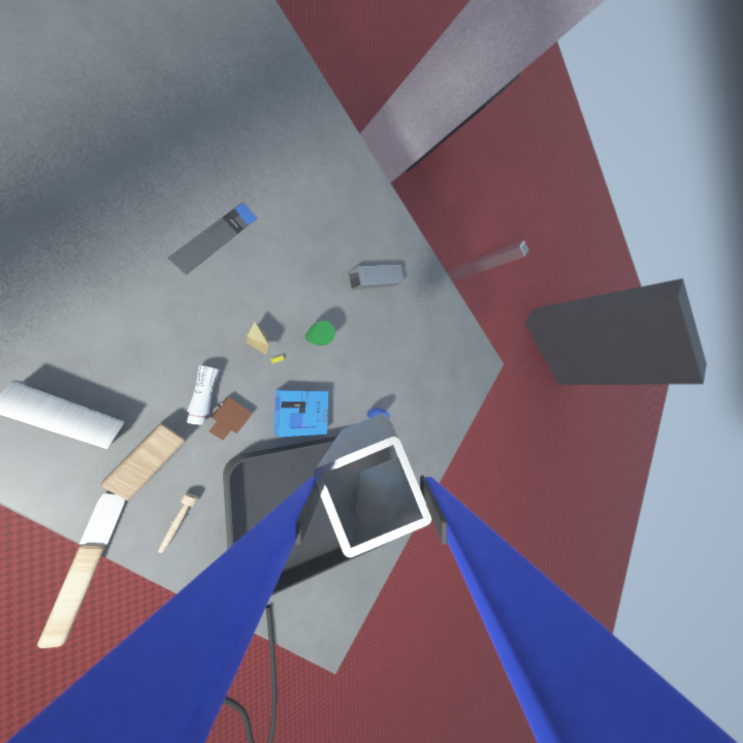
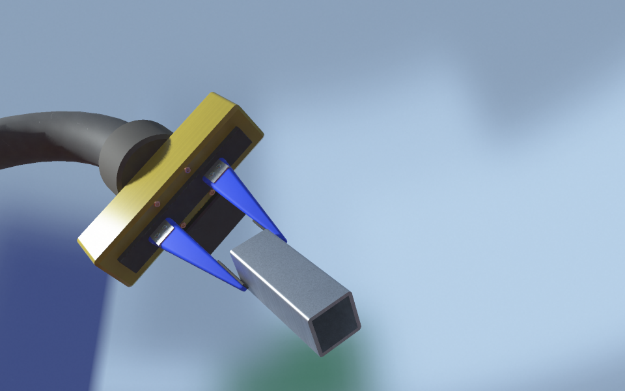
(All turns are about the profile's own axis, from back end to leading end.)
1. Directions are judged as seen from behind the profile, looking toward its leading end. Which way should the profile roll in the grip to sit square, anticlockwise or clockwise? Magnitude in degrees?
clockwise, 22.3 degrees

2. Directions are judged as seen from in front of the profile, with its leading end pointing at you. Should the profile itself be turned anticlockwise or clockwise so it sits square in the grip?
anticlockwise

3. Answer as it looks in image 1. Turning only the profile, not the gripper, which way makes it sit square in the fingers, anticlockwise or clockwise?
clockwise
